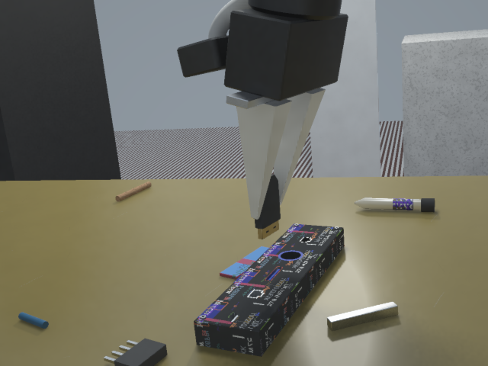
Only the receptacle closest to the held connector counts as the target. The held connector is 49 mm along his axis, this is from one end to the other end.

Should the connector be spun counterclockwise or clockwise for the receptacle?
Counterclockwise
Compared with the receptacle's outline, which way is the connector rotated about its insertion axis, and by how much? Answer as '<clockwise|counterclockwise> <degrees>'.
clockwise 8
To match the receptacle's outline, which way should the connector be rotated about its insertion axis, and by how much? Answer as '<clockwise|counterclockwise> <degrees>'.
counterclockwise 8
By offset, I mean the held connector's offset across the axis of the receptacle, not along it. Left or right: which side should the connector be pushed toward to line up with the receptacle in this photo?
right
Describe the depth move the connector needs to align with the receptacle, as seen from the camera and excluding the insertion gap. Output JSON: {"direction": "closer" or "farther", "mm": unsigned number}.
{"direction": "farther", "mm": 3.2}
